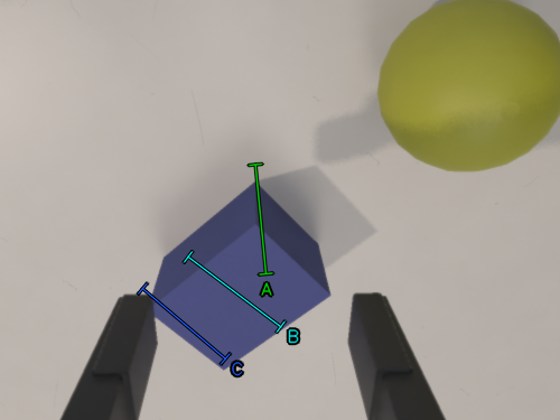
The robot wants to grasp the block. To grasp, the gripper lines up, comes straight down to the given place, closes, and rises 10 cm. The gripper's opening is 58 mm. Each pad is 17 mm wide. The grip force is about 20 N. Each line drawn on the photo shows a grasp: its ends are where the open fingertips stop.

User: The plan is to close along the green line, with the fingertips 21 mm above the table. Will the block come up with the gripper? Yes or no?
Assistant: No
